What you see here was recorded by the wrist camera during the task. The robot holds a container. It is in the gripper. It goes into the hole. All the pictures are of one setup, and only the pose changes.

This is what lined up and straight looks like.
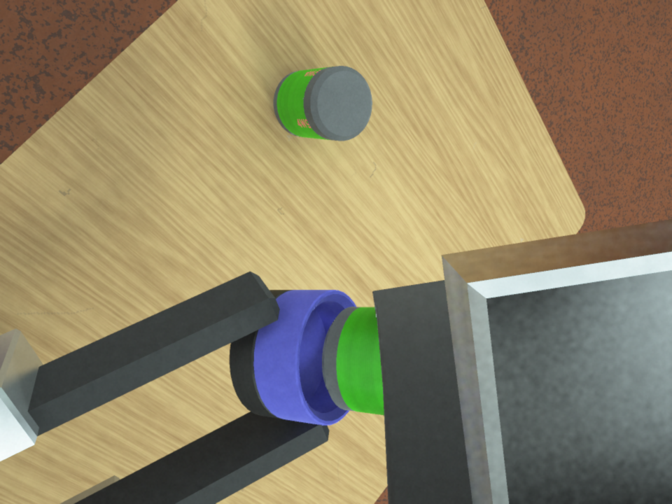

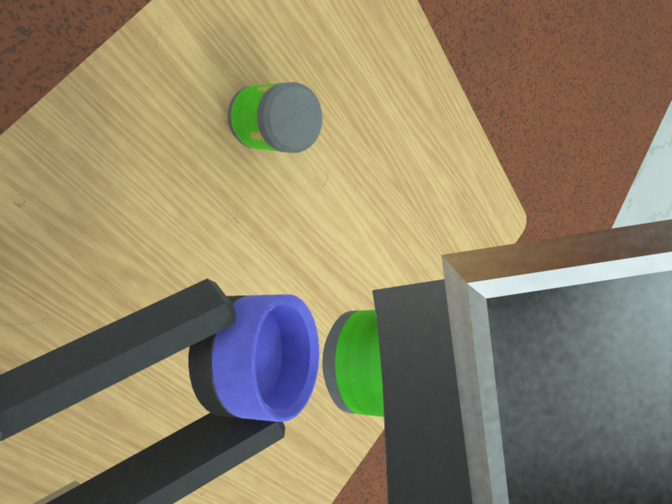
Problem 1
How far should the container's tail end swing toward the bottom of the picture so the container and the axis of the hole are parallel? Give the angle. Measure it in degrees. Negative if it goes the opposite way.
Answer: 0
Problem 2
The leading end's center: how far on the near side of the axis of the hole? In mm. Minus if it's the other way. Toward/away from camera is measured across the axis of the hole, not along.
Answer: +1
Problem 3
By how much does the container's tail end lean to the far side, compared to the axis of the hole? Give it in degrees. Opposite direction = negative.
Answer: -9

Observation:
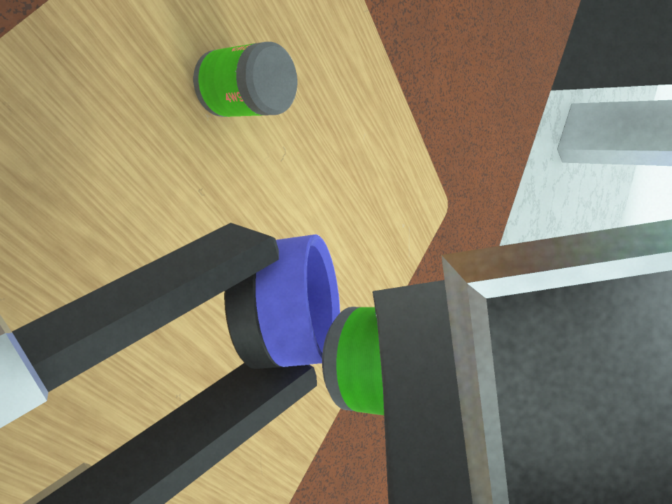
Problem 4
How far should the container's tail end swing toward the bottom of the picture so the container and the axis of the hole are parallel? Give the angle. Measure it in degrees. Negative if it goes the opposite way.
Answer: -7
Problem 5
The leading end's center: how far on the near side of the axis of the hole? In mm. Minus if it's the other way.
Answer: +4
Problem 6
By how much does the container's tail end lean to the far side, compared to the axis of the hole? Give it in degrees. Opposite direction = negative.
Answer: -18

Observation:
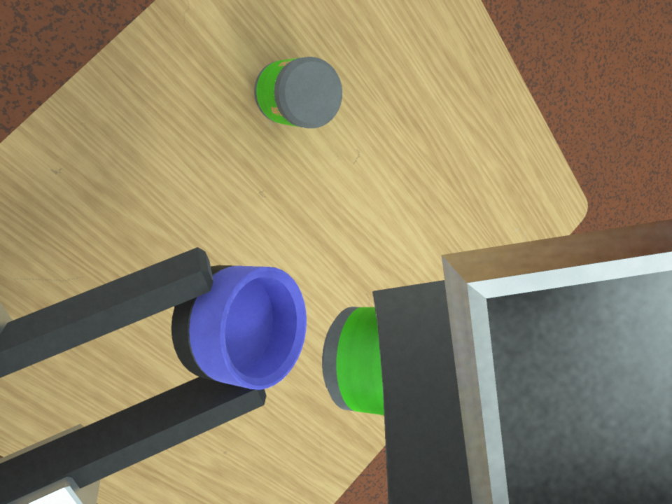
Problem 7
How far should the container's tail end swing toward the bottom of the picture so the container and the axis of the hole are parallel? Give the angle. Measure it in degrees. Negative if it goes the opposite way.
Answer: +4
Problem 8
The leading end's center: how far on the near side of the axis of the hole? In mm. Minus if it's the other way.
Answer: -3
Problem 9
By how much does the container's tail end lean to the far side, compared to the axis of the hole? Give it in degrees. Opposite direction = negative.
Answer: +5

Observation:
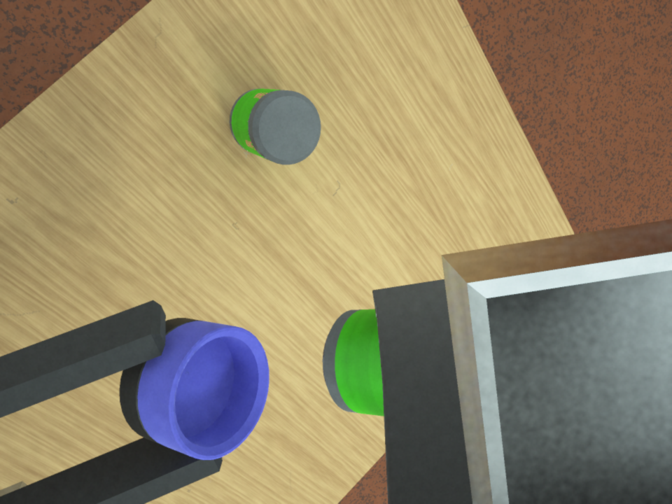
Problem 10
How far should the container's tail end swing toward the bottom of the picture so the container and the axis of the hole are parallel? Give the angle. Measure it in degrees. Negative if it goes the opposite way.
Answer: +6
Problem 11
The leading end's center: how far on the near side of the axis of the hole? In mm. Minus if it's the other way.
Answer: -15
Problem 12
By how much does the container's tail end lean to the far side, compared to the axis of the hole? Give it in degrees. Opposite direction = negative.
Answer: -3

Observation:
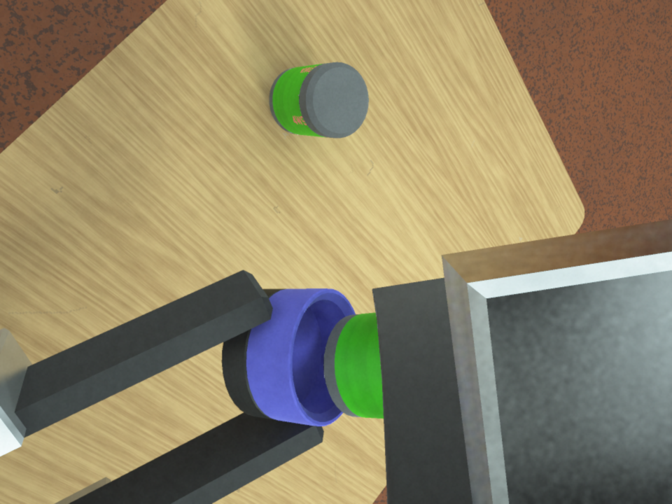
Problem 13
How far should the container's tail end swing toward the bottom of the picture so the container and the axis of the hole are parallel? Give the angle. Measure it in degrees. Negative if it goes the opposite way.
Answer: +5
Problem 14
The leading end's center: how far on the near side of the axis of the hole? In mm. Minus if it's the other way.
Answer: -7
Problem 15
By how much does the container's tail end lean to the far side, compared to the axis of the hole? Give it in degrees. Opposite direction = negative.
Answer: -9
